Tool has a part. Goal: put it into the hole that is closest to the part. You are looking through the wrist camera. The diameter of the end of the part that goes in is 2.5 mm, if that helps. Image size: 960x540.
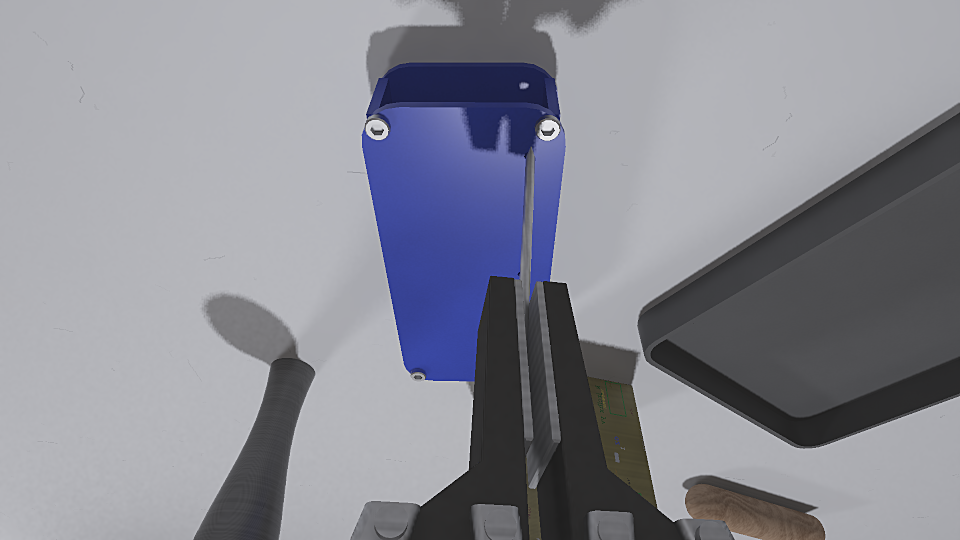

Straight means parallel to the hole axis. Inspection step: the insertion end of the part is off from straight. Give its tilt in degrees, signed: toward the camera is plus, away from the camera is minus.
17°
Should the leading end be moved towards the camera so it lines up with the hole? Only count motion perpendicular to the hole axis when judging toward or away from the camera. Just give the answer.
No
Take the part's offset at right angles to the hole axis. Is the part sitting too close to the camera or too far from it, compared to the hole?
Too close
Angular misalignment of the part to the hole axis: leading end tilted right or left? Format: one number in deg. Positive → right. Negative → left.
5
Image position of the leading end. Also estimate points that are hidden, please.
(531, 146)
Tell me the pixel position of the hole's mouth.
(529, 156)
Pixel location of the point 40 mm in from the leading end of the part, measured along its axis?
(524, 284)
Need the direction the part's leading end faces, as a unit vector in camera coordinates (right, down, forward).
[0.08, -0.89, 0.46]
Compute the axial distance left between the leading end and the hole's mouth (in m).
0.0065 m
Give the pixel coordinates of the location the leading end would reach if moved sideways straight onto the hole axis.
(530, 169)
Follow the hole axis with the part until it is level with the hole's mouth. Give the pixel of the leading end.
(530, 133)
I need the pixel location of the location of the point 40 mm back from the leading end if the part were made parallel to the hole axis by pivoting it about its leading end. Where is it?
(539, 251)
